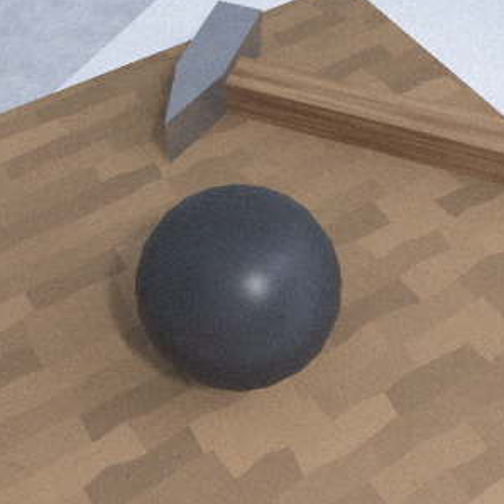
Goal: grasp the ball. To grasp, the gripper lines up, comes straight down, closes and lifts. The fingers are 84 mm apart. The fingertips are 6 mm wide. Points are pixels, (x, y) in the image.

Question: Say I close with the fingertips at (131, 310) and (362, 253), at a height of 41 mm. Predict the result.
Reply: It's held firmly, and lifts cleanly.
